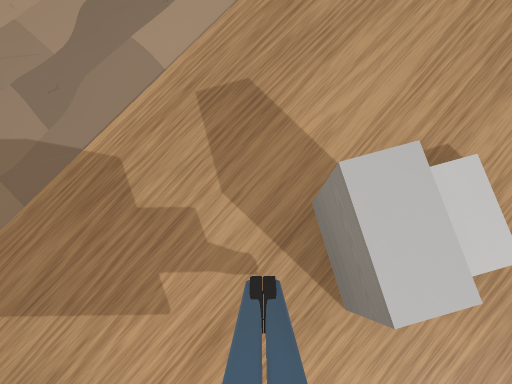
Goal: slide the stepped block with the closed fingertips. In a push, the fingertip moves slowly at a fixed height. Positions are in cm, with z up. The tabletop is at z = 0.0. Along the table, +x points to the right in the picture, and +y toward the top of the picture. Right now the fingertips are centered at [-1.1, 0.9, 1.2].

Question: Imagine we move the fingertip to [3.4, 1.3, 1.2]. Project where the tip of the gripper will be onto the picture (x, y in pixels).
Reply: [361, 275]

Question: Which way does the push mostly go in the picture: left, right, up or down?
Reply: right

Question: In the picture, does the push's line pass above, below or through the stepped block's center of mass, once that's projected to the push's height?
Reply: Below it

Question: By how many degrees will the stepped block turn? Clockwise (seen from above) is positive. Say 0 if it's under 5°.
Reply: -17
